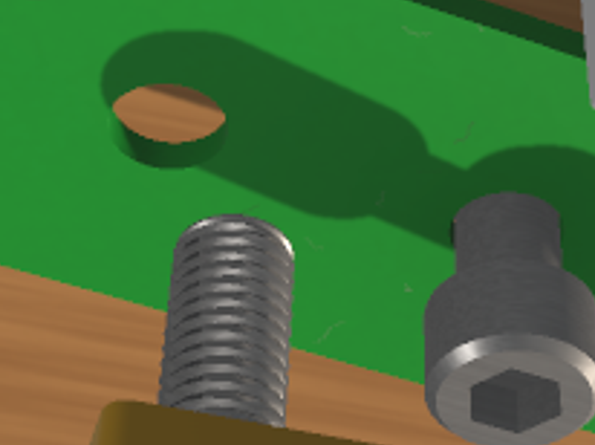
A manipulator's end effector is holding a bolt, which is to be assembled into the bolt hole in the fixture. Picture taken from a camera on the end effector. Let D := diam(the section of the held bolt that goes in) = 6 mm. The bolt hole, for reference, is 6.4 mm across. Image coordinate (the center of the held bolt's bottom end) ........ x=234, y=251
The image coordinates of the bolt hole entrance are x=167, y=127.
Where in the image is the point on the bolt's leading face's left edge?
x=174, y=246

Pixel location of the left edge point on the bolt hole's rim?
x=107, y=121

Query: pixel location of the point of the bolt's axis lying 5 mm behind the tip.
x=228, y=331

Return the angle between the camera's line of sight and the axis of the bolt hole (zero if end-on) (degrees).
45°

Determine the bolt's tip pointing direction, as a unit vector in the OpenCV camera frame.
[-0.01, -0.66, 0.75]

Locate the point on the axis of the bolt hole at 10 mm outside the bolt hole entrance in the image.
x=150, y=271

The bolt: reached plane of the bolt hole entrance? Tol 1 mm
No

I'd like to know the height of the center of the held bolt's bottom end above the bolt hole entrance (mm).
9.9 mm

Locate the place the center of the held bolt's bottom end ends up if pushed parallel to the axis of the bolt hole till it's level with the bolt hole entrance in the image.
x=245, y=108

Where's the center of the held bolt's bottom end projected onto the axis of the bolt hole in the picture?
x=151, y=270

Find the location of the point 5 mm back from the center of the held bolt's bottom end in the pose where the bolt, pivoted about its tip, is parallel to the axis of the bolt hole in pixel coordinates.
x=228, y=331

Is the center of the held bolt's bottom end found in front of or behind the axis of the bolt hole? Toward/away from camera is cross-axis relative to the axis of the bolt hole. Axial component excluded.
In front

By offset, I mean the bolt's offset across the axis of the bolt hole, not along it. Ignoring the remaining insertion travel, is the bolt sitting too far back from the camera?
No.

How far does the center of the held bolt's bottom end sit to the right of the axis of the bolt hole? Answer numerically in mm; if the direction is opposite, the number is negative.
4.0

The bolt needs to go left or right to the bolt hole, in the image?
Left

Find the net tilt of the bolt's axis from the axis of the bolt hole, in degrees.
0°
